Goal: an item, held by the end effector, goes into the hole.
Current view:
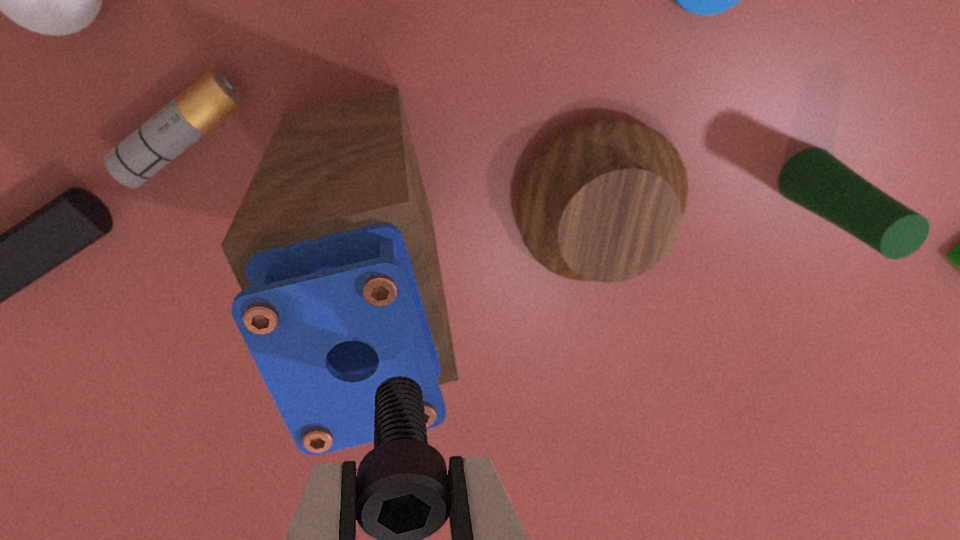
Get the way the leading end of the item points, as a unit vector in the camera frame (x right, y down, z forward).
[-0.13, -0.44, 0.89]

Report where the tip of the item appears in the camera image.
(398, 394)

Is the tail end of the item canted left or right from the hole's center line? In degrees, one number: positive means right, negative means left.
0.1

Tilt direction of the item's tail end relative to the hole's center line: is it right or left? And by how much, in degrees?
0.1° right

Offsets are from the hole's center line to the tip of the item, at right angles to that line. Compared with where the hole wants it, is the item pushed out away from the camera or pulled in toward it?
Pushed out

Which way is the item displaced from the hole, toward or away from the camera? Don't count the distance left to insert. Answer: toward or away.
away

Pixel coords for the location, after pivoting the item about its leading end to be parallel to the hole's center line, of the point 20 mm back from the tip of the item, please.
(401, 470)

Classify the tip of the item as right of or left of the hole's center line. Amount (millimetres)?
9.7 mm right

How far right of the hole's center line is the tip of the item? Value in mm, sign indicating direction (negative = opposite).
9.7

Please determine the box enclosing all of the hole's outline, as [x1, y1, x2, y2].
[325, 340, 378, 382]

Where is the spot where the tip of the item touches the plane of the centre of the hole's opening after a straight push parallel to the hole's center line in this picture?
(397, 367)

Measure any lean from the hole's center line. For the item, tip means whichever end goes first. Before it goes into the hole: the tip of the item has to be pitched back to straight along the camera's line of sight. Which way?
Toward the lens

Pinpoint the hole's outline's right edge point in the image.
(378, 361)

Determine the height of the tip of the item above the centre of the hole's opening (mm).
8.9

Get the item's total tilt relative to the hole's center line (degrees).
4.3
